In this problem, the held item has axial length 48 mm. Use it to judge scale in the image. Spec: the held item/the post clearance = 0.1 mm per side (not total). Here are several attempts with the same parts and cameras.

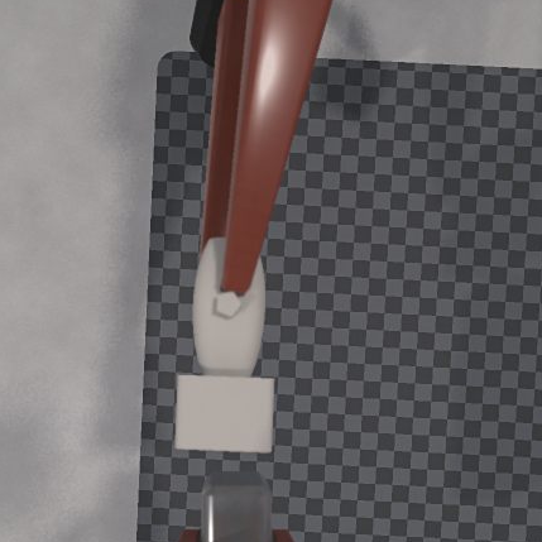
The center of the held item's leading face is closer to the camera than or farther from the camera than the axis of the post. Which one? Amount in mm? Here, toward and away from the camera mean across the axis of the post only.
0.2 mm farther

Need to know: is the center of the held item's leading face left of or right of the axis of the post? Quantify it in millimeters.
2.8 mm left

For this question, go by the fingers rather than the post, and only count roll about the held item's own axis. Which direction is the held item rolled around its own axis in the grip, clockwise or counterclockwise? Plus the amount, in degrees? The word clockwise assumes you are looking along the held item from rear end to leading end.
13° clockwise

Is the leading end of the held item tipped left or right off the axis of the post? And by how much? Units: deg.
2° left

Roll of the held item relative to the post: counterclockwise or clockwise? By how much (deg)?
1° clockwise

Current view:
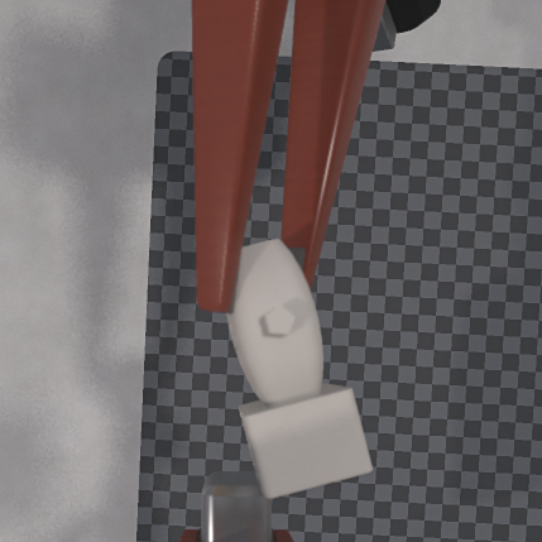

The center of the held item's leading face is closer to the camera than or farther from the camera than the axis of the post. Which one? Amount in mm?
15.2 mm closer

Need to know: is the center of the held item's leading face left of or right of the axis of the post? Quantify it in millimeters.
16.4 mm right

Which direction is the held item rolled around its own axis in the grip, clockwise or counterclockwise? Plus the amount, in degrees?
28° counterclockwise

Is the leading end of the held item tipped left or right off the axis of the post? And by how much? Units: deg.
15° right

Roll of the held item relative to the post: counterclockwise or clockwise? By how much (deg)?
1° counterclockwise
